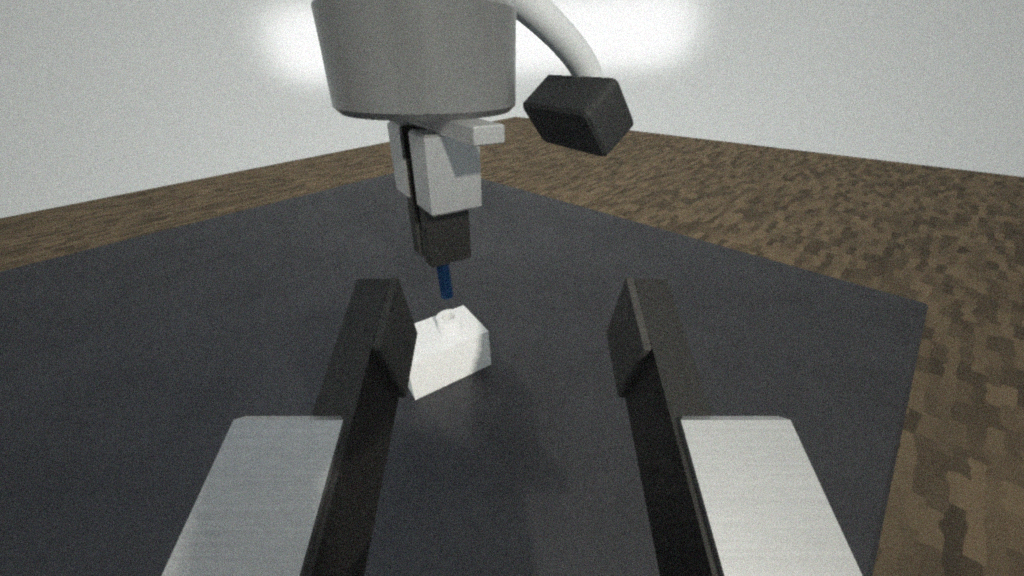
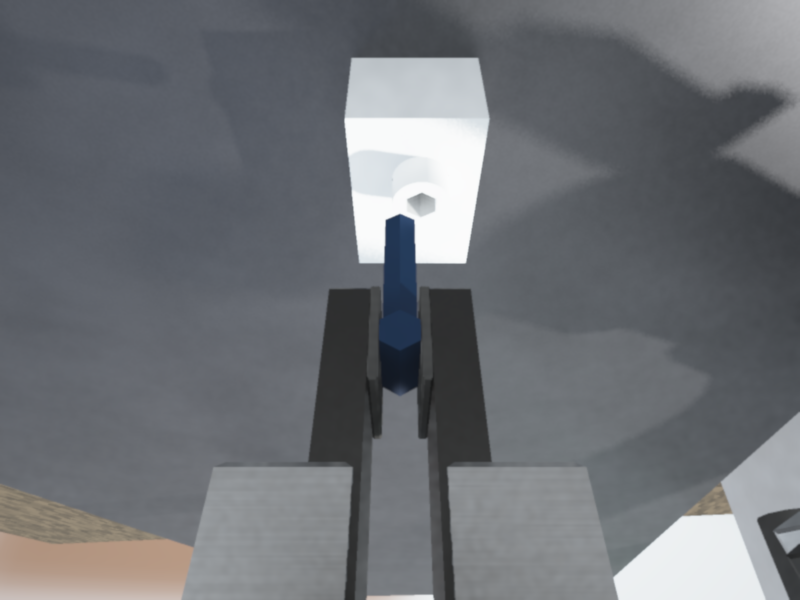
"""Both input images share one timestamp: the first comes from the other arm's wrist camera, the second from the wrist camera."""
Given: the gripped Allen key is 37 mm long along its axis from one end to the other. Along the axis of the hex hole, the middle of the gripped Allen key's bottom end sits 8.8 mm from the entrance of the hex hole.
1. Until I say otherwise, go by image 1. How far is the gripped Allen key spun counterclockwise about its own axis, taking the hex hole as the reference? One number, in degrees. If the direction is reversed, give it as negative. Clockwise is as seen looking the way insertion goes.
0

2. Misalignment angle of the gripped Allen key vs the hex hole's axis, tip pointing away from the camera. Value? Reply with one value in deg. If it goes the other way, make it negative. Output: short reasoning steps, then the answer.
If it were straight, the gripped Allen key would be seen about 57° from end-on
It's seen about 57° from end-on
Its tail end leans 57 - 57 = 0°
So: 0

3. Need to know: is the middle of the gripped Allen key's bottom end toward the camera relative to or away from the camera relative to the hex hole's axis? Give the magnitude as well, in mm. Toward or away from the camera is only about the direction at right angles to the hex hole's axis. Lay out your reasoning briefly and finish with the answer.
Image 1: tip at [447, 296], hex hole at [448, 316]
Image 2: tip at [400, 224], hex hole at [421, 205]
Let g be the gap along the axis, d the offset away from image 1's camera, and s the offset to the right in image 1
s ≈ 1.2 mm
In image 1 it looks 10.4 mm out along the axis: 0.81 g + 0.58 d = 10.4
In image 2 it looks -4.5 mm across the axis (right is positive): -0.92 d + 0.4 s = -4.5
Solving: g = 9.0 mm, d = 5.4 mm
So: Away, 5.4 mm
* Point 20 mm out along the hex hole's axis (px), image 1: [443, 284]
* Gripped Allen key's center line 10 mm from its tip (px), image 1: [445, 280]
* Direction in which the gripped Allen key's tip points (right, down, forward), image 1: [0.04, 0.84, 0.53]
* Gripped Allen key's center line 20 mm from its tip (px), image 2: [400, 302]
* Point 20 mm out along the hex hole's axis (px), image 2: [423, 274]
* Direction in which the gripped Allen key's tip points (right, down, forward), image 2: [0.00, -0.81, 0.59]
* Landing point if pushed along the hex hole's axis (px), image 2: [400, 195]
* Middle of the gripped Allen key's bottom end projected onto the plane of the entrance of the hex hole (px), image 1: [449, 310]

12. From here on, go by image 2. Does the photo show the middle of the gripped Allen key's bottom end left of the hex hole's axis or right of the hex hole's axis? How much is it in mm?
Left, 4.6 mm
